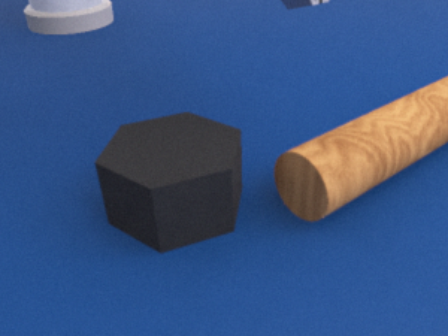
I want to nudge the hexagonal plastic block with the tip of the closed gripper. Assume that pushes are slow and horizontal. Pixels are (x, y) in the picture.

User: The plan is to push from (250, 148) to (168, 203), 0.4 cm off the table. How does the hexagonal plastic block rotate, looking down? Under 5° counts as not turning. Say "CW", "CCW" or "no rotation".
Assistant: no rotation
